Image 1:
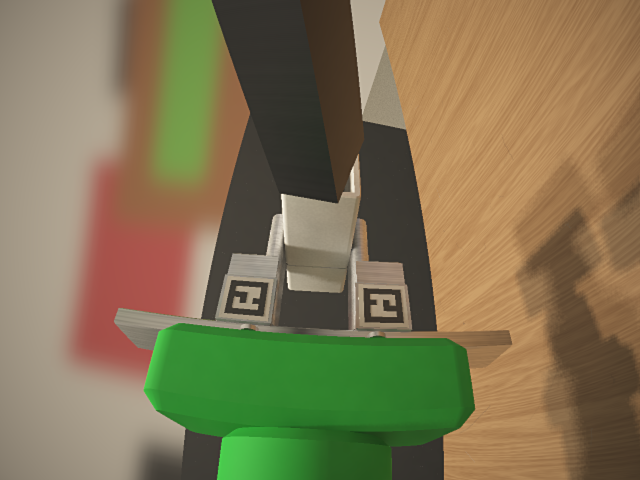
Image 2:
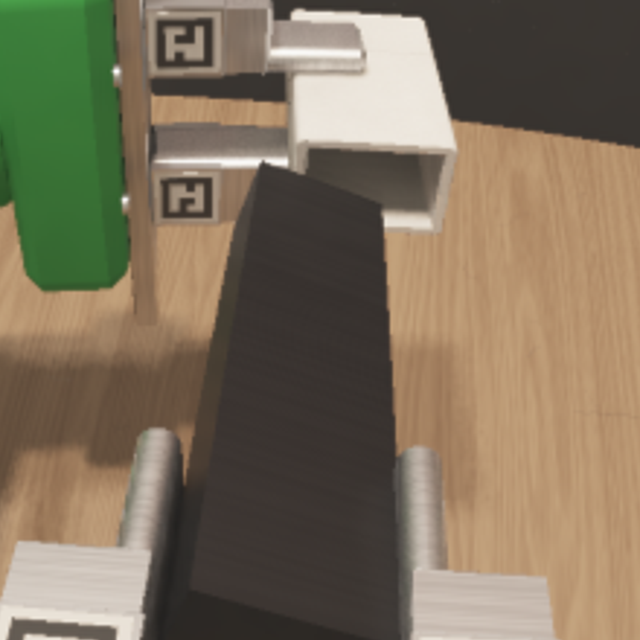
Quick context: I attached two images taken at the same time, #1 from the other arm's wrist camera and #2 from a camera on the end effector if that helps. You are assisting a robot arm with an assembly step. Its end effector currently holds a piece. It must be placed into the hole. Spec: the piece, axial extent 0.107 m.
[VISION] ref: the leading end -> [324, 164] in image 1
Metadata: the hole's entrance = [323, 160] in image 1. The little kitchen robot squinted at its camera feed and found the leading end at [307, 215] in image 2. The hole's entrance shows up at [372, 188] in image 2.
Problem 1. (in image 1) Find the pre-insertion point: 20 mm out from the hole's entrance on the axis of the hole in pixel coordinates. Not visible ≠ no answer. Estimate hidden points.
[326, 106]

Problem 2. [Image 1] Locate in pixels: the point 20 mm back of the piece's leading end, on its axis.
[311, 104]

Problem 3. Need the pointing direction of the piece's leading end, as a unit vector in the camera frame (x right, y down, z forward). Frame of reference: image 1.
[0.15, 0.55, 0.82]

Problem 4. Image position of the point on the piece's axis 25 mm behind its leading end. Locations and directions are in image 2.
[302, 280]

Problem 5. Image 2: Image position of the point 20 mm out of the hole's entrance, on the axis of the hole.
[379, 251]

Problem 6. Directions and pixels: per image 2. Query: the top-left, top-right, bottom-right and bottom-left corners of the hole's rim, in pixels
[307, 149], [445, 156], [431, 226], [302, 221]

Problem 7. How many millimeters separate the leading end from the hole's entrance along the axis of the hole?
9.4 mm

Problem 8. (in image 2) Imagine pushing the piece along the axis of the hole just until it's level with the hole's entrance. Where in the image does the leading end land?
[305, 187]

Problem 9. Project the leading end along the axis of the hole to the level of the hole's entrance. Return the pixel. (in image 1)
[322, 188]

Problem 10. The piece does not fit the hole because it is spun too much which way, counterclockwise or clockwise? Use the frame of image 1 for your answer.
clockwise

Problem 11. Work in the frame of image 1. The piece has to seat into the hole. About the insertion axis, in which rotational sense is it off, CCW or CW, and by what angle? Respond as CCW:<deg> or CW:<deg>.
CW:18

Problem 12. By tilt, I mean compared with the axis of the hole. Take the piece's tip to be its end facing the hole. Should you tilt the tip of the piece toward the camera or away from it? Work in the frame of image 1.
toward

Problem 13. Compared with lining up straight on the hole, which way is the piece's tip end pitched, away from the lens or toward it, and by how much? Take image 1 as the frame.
Away from the lens, 4°

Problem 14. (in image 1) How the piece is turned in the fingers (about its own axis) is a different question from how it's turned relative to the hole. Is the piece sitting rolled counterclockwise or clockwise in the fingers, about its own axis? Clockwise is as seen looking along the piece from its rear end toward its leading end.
clockwise

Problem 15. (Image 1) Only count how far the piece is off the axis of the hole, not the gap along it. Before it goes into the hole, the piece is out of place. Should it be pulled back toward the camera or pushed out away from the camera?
Pushed out

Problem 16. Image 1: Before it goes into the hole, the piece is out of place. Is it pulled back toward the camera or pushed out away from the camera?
Pulled back

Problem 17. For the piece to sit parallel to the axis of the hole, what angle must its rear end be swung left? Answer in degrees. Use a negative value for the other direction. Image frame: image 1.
-11

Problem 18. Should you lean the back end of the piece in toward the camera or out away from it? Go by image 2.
away

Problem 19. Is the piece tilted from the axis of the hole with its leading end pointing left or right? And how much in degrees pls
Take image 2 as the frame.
3° right

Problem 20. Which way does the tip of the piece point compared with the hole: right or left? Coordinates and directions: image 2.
Right
